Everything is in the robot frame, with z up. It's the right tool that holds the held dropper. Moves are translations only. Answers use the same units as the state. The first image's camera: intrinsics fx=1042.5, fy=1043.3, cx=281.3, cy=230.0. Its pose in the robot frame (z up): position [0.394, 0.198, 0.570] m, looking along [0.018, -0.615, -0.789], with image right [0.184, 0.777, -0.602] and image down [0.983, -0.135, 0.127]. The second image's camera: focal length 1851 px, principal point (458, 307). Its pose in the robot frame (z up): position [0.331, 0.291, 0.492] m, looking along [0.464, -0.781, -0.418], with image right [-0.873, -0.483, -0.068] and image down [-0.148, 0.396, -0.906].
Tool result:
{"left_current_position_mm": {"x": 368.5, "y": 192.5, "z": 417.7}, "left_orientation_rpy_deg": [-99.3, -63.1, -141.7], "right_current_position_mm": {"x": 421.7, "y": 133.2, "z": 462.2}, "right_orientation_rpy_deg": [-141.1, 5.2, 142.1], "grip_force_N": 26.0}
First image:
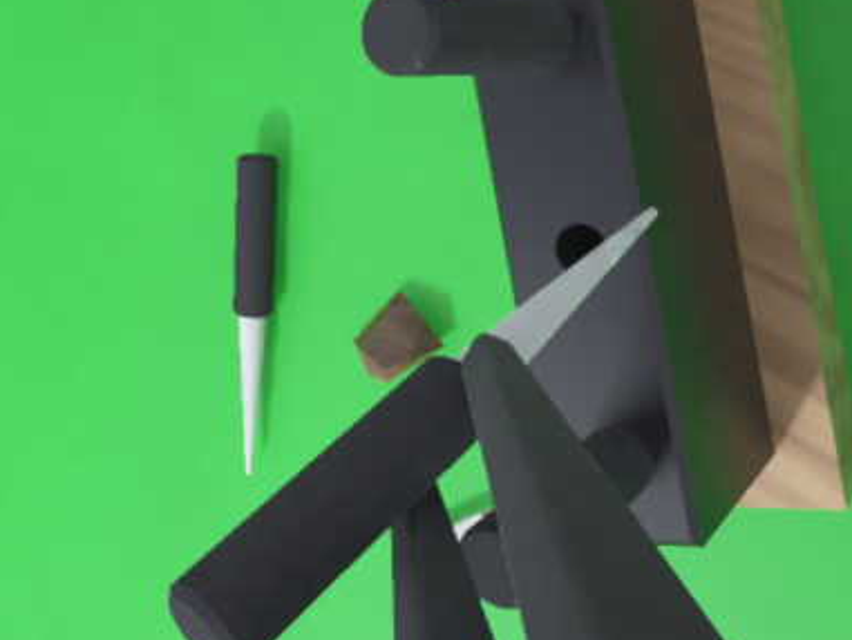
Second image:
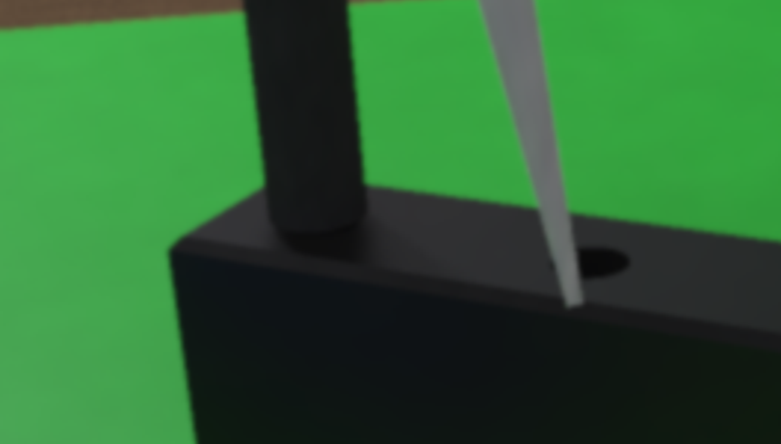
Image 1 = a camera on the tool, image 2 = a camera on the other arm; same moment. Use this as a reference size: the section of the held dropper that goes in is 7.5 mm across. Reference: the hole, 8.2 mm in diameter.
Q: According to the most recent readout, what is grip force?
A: 26.0 N
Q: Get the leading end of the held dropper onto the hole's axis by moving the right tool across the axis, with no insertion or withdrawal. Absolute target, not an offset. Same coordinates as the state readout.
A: {"x": 426.0, "y": 120.8, "z": 462.2}
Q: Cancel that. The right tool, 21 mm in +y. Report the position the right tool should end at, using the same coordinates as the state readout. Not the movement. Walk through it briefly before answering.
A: Now at {"x": 421.7, "y": 133.2, "z": 462.2}
Move by {"x": 0.0, "y": 21.0, "z": 0.0}
x: 421.7 + 0.0 = 421.7
y: 133.2 + 21.0 = 154.2
z: 462.2 + 0.0 = 462.2
So: {"x": 421.7, "y": 154.2, "z": 462.2}
